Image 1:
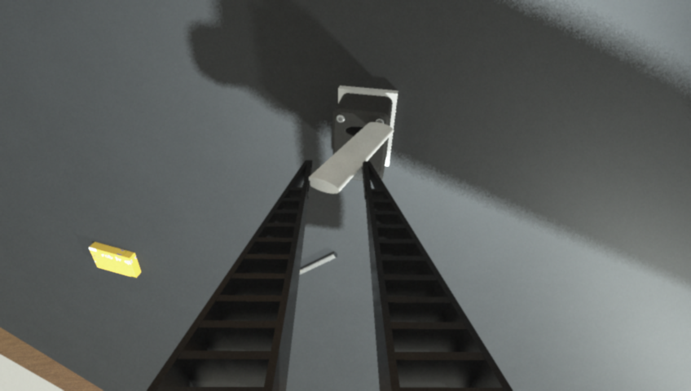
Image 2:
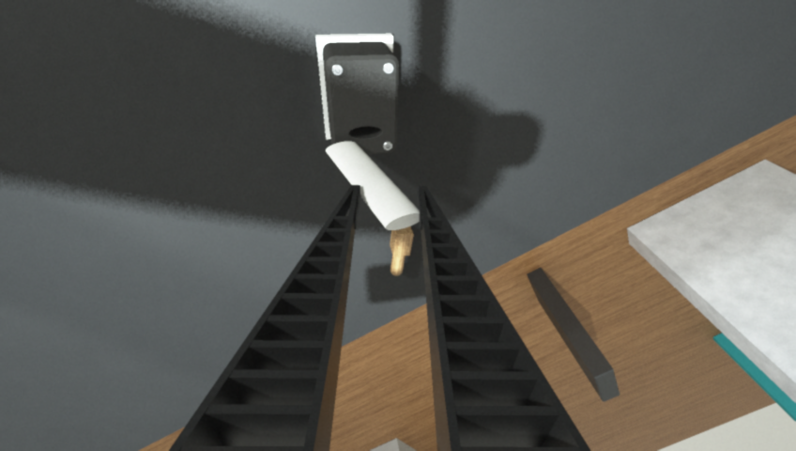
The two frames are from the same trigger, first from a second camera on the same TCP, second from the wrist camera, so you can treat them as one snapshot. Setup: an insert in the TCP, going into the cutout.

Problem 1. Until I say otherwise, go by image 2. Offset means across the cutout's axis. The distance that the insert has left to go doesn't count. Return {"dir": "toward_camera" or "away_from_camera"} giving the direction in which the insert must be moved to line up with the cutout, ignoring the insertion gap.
{"dir": "toward_camera"}
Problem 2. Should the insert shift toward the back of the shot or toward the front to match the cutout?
Toward the front
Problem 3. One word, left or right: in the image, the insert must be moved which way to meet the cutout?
right
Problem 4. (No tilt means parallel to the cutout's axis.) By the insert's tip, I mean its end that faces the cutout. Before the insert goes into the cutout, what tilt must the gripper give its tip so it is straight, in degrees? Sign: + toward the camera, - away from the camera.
-4°
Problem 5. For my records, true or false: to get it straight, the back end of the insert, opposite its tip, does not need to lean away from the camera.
True
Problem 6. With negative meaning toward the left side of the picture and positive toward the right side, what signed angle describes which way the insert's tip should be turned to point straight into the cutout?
+16°
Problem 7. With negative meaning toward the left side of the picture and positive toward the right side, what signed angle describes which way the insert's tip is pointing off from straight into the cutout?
-16°
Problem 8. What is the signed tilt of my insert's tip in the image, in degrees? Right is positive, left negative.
-16°
